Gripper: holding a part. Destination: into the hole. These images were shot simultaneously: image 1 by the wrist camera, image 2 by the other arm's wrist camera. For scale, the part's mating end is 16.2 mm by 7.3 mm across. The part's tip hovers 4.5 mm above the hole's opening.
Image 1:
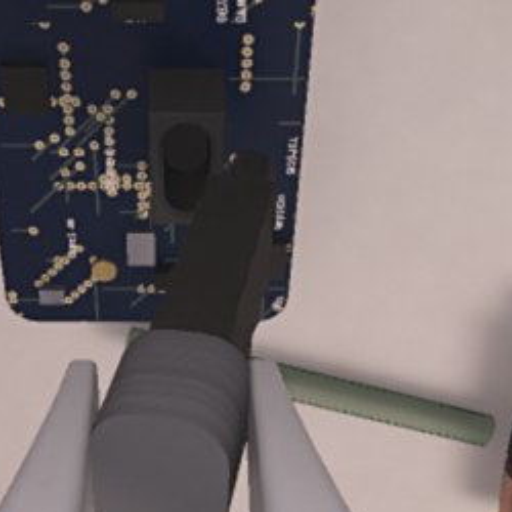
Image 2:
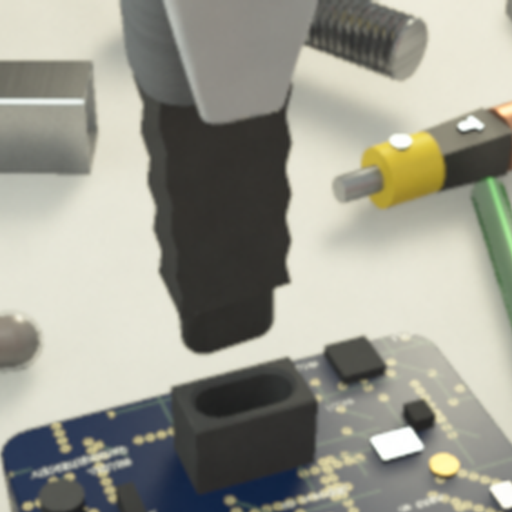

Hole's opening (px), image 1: (187, 172)
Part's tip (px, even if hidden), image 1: (251, 193)
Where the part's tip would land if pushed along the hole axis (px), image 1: (250, 178)
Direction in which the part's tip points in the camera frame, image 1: [0.20, -0.65, 0.73]

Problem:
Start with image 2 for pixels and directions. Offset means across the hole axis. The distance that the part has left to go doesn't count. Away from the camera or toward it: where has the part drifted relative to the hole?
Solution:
Away from it

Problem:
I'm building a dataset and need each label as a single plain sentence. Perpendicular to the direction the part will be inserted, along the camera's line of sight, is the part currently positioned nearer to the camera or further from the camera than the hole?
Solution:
It is positioned further from the camera.
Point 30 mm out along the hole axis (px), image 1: (189, 283)

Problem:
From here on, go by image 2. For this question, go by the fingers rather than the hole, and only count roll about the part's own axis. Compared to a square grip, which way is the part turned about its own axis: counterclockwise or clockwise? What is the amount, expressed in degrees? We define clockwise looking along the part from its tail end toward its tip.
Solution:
Clockwise, 1 degree
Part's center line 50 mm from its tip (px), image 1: (195, 367)

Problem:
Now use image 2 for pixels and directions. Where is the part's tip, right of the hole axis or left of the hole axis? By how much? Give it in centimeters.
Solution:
Left, 0.26 cm
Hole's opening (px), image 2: (243, 391)
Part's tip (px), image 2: (228, 330)
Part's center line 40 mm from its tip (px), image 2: (216, 151)

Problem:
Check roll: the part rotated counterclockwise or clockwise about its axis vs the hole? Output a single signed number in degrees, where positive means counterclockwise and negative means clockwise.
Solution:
0

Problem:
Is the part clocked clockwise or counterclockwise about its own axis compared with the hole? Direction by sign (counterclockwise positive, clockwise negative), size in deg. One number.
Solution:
0
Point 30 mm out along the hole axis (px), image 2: (243, 237)

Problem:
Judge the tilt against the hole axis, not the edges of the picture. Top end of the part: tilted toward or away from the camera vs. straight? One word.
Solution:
toward
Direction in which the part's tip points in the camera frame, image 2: [0.06, 0.49, 0.87]
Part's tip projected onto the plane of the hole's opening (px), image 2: (228, 351)

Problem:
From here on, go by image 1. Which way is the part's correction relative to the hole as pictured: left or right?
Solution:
Left

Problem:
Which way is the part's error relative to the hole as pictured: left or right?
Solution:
Right
